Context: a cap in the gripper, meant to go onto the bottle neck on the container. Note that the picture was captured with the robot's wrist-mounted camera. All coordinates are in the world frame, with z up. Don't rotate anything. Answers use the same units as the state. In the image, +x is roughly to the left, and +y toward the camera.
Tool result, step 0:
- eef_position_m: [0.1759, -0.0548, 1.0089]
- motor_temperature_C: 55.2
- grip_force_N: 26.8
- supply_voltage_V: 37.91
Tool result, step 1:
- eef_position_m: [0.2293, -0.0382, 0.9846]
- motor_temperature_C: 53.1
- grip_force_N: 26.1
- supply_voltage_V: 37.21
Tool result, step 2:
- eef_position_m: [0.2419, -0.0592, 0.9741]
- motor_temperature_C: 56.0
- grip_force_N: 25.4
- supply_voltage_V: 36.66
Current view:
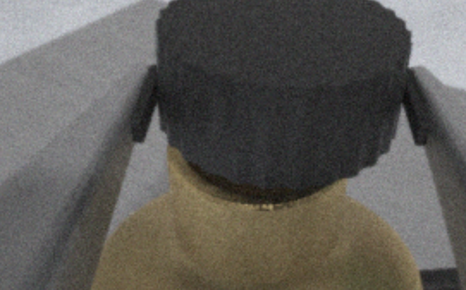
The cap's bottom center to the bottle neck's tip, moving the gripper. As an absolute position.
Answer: [0.2442, -0.0647, 0.9632]
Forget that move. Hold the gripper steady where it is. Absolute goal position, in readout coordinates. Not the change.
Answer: [0.2419, -0.0592, 0.9741]
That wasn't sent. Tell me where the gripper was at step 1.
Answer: [0.2293, -0.0382, 0.9846]
